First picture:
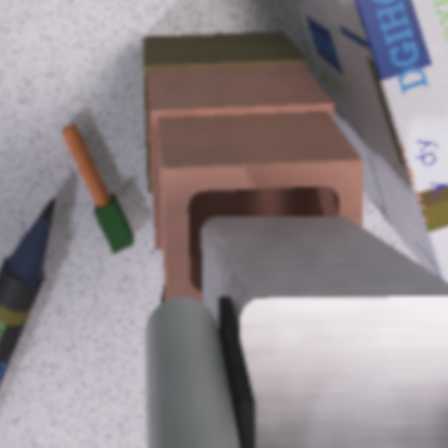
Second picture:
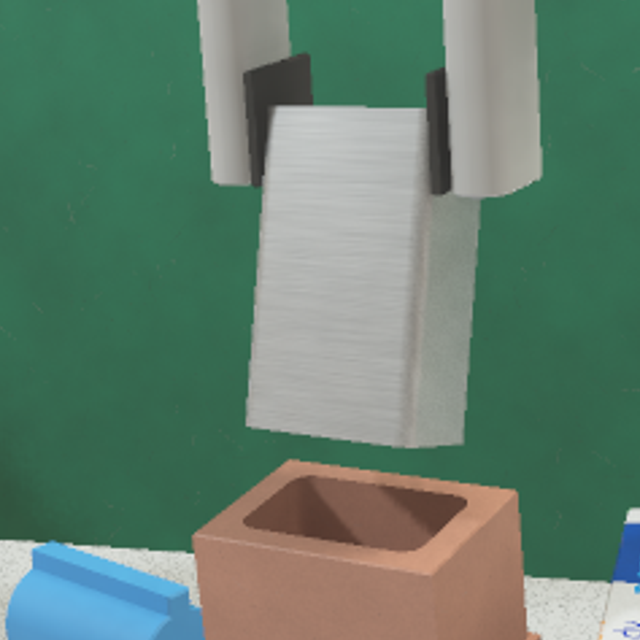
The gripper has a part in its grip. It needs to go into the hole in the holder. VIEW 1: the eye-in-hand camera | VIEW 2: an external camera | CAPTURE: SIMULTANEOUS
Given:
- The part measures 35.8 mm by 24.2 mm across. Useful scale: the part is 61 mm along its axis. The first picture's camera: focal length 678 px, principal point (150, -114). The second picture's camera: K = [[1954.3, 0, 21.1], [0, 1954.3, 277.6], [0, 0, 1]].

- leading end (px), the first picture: (281, 275)
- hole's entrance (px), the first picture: (264, 239)
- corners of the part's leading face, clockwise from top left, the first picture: (201, 217), (355, 216), (365, 335), (204, 337)
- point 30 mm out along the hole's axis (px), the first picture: (292, 323)
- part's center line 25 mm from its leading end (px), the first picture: (308, 311)
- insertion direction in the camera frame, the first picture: [-0.02, -0.06, 1.00]
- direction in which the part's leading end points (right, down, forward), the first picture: [-0.02, 0.28, 0.96]
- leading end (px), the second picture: (353, 434)
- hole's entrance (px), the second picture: (354, 511)
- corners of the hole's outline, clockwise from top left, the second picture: (234, 525), (300, 473), (474, 497), (415, 554)
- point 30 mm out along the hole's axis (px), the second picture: (340, 365)
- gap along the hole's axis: 16 mm
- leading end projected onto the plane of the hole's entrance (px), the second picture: (360, 510)
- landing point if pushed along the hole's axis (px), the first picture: (268, 235)
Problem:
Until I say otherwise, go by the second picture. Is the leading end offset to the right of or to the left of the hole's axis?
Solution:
right
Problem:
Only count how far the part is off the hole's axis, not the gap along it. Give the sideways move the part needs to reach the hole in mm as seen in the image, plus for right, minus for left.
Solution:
-1 mm
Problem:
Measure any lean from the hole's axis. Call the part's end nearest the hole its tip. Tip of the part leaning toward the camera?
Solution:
Yes
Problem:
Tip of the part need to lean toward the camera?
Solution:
No
